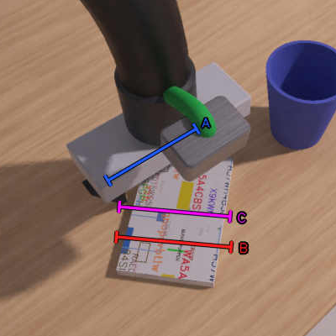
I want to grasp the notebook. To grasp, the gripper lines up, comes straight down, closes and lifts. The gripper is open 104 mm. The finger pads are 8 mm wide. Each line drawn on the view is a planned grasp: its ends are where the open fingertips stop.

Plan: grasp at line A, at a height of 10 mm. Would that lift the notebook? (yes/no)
no
